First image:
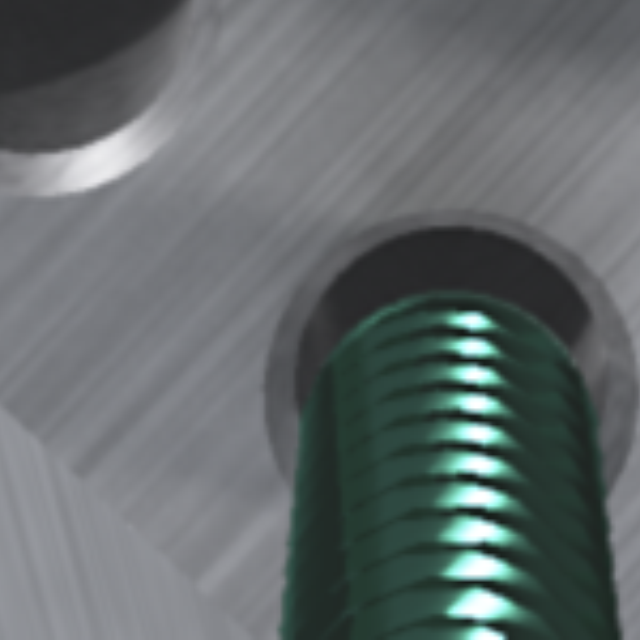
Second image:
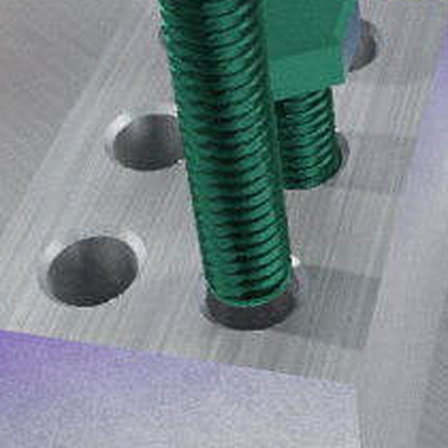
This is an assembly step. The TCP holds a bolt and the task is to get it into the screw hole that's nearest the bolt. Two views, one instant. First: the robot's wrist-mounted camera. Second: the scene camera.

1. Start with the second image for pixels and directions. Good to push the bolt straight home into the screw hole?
Yes. It's lined up and straight, so slide it straight in.
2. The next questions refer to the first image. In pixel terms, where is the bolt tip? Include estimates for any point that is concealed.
[448, 431]
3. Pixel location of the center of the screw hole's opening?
[451, 395]
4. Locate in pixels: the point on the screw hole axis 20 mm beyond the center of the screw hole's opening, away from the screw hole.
[454, 556]
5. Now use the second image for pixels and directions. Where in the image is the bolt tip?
[249, 274]
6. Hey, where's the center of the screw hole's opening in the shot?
[251, 287]
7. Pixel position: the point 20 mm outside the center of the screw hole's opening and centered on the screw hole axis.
[242, 224]
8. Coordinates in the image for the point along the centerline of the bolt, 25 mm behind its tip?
[237, 194]
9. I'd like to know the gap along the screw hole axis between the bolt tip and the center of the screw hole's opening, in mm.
5
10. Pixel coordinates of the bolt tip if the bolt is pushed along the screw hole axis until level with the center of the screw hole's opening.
[251, 288]
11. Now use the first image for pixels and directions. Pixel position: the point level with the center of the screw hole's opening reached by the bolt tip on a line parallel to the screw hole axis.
[448, 397]
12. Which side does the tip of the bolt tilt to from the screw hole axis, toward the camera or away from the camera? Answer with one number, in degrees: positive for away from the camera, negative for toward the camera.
0
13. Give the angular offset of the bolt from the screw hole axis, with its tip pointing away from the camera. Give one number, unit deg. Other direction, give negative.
0
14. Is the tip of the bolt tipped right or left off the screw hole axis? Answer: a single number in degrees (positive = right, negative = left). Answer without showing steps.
0
